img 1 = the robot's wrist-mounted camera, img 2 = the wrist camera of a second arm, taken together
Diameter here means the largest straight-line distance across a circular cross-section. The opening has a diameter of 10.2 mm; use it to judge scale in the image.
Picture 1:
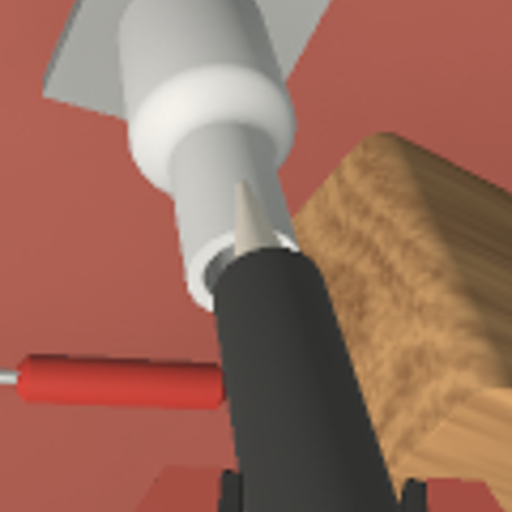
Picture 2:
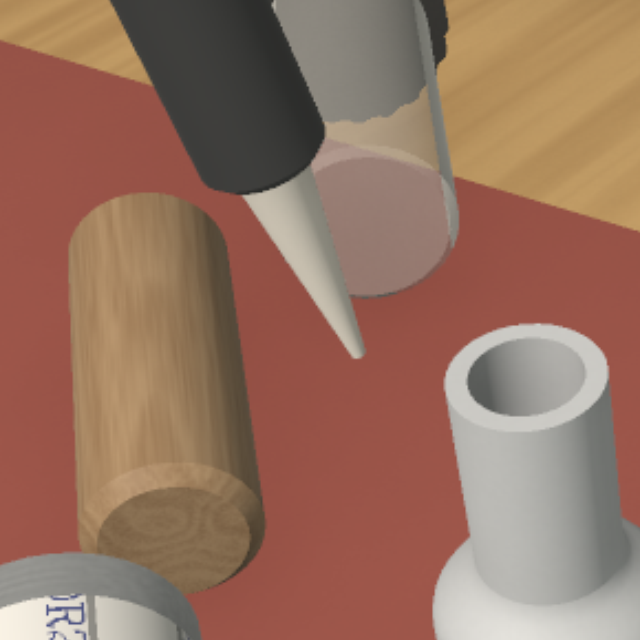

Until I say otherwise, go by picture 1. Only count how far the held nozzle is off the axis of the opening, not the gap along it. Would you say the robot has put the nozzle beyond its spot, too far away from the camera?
No

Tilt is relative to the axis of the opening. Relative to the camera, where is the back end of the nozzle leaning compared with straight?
Toward the camera

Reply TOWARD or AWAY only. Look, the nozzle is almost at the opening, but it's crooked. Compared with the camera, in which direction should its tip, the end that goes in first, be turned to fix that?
TOWARD
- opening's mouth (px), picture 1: (245, 273)
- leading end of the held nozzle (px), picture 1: (242, 185)
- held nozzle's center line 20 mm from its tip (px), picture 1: (267, 287)
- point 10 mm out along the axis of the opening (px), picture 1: (259, 336)
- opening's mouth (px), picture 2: (526, 376)
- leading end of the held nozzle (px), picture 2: (358, 353)
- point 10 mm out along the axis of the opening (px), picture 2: (514, 283)
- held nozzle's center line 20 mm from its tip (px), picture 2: (269, 164)
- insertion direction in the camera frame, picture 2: [0.06, 0.70, 0.71]
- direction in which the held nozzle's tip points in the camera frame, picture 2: [0.26, 0.68, 0.69]
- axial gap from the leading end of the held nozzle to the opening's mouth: 1.2 mm
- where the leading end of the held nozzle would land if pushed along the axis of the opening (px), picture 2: (361, 364)
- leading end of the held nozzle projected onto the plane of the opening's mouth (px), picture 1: (241, 177)

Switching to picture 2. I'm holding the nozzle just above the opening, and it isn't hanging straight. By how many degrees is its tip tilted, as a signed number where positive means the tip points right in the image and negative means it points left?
11°

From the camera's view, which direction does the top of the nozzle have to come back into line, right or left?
Right

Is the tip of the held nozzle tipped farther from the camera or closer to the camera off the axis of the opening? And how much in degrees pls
2° closer

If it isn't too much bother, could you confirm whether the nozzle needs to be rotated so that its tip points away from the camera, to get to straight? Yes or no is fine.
Yes
